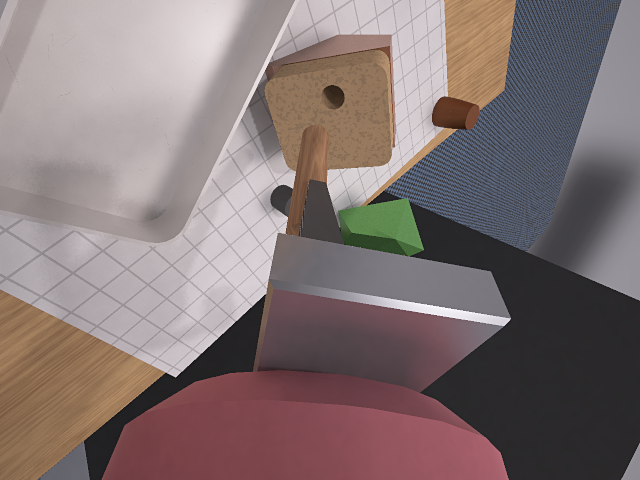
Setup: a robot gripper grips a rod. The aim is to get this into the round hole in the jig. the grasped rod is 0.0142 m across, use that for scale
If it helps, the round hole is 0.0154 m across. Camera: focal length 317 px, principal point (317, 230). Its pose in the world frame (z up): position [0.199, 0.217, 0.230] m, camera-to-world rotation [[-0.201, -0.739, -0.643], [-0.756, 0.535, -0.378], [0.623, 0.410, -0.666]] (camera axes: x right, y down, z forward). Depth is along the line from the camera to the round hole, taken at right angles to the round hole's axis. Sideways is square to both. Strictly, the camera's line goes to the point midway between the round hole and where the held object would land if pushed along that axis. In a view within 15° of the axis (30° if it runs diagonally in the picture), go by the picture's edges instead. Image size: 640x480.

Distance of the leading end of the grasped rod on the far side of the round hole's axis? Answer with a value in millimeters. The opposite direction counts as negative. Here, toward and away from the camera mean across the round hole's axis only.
0.8

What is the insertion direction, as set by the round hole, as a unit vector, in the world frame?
[0.00, -0.78, -0.62]

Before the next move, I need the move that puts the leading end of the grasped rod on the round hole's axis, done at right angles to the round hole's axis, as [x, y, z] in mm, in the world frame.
[0.9, -0.1, 0.1]

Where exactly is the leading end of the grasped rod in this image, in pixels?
(315, 137)

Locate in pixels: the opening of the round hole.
(332, 97)

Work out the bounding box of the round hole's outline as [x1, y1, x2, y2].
[321, 85, 344, 109]

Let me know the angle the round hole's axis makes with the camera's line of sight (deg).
23°

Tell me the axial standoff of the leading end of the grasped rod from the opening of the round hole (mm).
53.3 mm

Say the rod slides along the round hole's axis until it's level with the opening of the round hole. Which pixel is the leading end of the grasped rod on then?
(332, 98)
